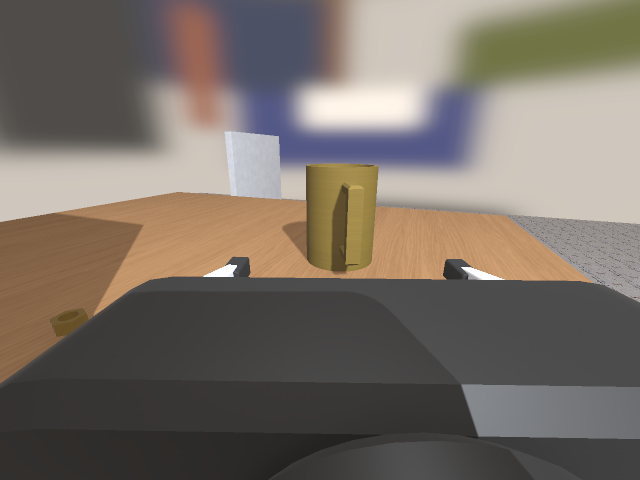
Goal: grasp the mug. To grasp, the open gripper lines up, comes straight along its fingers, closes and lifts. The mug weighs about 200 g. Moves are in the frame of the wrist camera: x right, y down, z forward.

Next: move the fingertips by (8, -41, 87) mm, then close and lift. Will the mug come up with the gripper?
Yes.

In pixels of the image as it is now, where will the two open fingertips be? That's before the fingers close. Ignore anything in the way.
(286, 207) and (405, 208)

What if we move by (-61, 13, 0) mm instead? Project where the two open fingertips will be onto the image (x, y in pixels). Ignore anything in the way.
(131, 291) and (324, 293)

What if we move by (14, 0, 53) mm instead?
(288, 258) and (428, 260)

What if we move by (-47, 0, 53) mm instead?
(204, 258) and (344, 259)

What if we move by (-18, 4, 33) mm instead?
(235, 266) and (391, 268)
